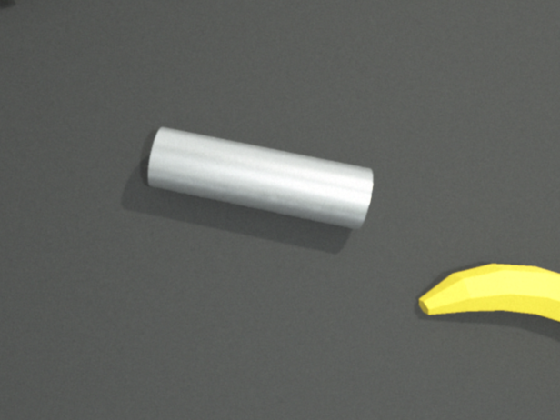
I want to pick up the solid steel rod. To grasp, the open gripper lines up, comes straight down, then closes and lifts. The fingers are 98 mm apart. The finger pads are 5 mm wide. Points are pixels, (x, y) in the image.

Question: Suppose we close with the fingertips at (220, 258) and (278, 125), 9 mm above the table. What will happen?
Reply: It's held firmly, and lifts cleanly.
